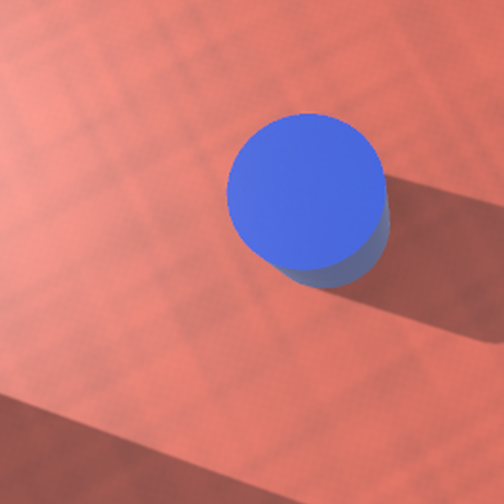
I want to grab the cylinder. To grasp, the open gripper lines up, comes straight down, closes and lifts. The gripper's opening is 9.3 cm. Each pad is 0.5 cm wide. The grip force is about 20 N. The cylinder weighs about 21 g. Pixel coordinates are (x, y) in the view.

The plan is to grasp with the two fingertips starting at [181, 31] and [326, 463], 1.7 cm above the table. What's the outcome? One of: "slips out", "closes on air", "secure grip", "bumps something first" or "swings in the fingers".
slips out
